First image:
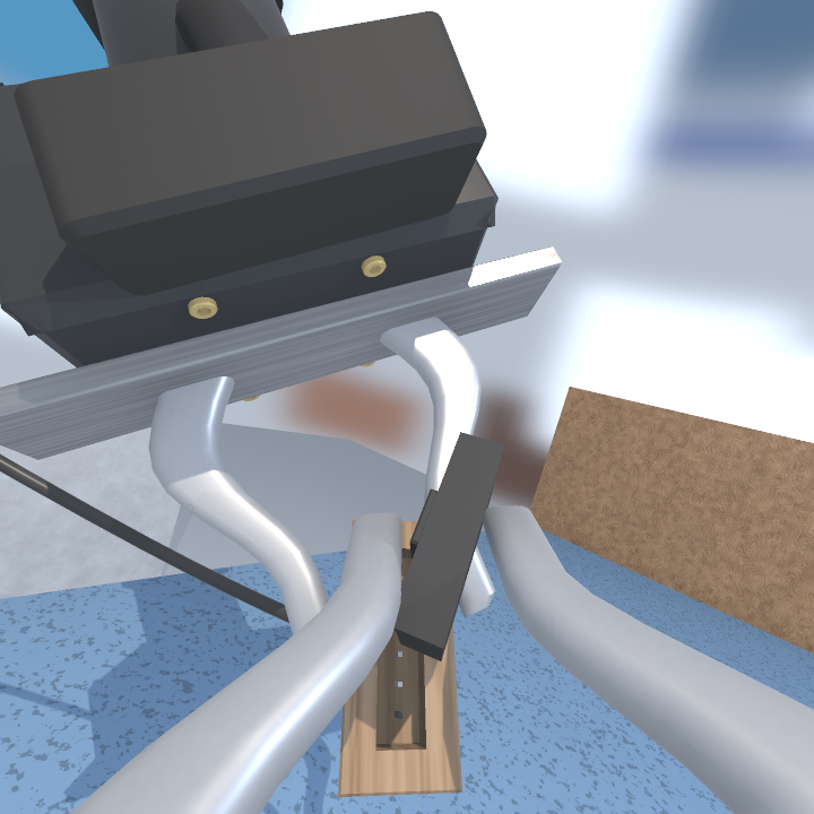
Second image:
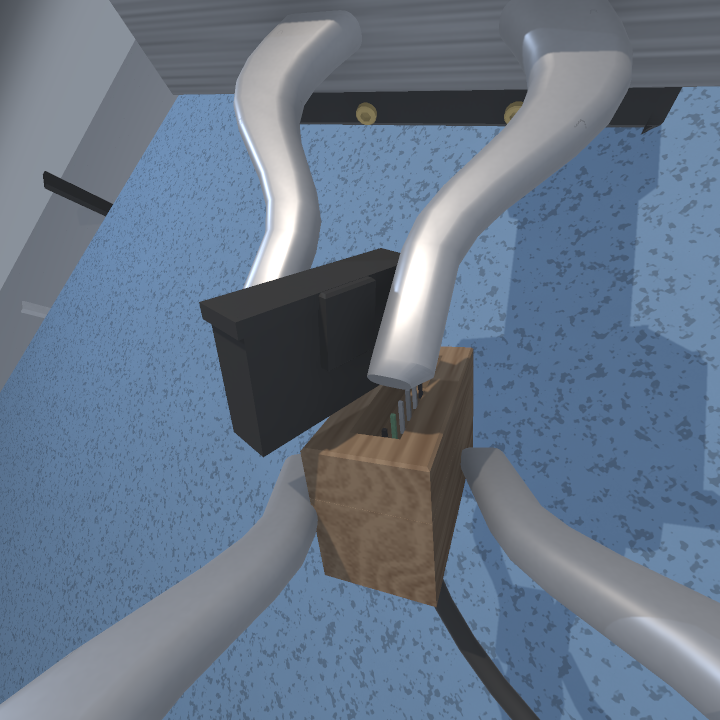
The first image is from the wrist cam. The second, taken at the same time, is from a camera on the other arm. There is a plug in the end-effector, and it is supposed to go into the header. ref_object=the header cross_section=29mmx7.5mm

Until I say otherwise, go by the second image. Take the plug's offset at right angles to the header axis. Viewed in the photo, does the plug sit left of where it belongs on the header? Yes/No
Yes

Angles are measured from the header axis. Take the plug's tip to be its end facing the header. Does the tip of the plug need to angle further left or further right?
Further right

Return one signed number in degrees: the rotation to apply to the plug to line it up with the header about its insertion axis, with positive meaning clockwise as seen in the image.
-22.1

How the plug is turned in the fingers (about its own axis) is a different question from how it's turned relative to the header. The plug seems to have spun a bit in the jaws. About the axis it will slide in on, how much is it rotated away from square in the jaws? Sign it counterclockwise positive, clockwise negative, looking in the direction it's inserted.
-23.8°

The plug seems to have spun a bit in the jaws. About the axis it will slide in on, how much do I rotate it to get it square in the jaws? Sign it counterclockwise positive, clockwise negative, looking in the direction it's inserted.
23.8°

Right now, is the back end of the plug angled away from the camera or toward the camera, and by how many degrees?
Toward the camera, 8.5 degrees

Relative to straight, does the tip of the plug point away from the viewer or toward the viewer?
away

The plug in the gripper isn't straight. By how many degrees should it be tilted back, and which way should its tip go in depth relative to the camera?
8.5°, tip toward the camera

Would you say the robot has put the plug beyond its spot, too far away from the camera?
No
